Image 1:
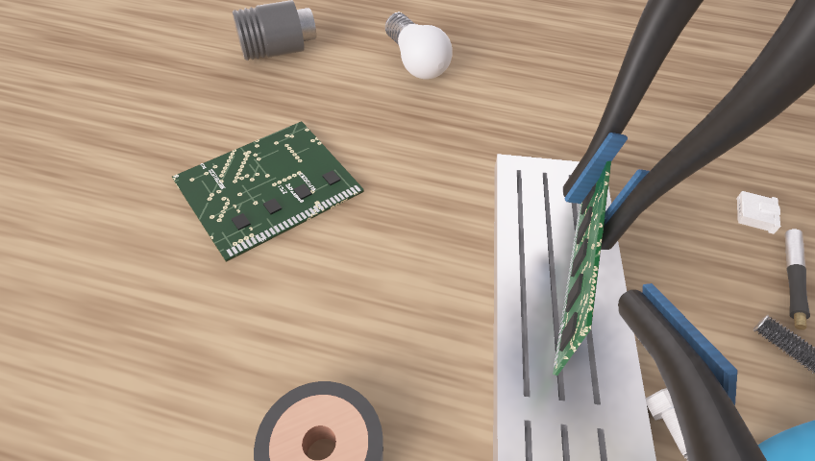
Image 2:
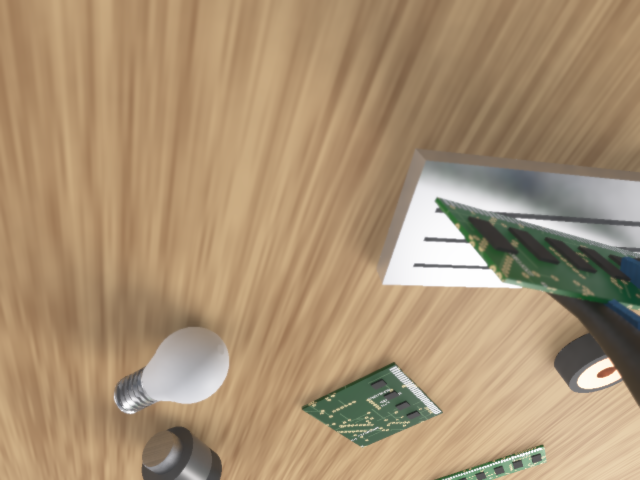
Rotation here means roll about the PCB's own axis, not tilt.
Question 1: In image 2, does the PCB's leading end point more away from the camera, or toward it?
Away

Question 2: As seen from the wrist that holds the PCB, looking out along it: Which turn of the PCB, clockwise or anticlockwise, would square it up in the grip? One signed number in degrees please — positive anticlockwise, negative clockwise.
29

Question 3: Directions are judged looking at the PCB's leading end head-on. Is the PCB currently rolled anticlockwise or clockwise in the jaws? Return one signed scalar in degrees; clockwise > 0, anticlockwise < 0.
-29

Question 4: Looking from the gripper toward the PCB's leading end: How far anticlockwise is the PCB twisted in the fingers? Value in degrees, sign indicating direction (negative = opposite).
-29

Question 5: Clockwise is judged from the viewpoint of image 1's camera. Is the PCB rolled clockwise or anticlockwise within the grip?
Clockwise
